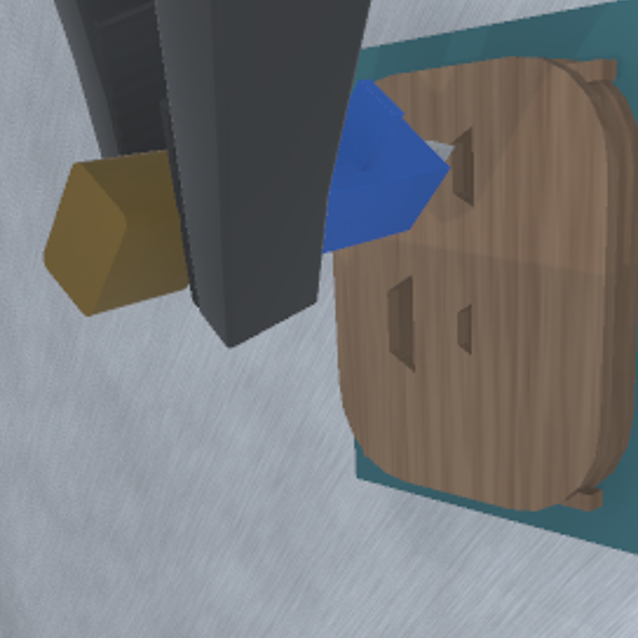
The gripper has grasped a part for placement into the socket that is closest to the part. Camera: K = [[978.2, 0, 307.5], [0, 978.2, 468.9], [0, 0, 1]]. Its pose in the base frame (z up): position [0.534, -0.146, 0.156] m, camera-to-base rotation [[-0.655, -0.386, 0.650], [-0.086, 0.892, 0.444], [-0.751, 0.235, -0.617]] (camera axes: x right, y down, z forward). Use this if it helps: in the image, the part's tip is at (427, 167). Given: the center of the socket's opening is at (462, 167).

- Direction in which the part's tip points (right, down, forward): [0.65, -0.33, 0.68]
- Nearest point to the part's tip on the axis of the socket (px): (423, 170)
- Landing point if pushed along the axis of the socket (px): (467, 165)
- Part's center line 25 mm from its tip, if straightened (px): (314, 175)

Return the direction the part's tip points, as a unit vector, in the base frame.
[0.14, -0.05, -0.99]

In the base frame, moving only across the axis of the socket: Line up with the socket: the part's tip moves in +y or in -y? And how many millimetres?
+y, 0.5 mm

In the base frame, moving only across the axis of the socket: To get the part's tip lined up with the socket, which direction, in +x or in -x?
+x

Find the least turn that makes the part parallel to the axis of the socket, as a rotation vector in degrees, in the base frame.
[3, 8, 0]

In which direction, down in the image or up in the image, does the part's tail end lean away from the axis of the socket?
Down

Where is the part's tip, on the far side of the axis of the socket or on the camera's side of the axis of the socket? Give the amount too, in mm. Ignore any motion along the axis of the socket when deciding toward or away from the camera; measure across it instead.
Camera's side, 1.0 mm

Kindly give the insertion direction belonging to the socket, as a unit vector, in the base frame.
[0.00, 0.00, -1.00]

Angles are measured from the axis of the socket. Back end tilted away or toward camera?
toward

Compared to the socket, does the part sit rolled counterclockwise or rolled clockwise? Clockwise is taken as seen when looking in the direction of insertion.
Clockwise

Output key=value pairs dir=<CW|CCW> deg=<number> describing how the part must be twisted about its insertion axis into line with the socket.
dir=CCW deg=43.1
